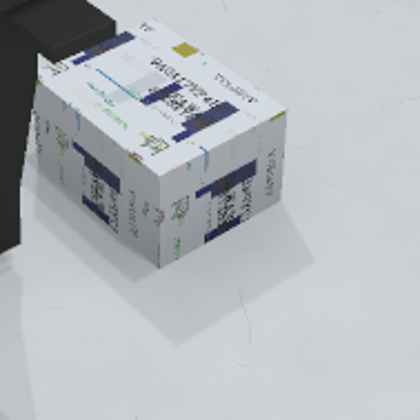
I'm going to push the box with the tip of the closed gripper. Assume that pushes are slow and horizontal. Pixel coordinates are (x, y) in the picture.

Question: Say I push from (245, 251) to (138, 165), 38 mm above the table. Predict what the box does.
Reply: It slides, and turns clockwise by about 15° (seen from above).
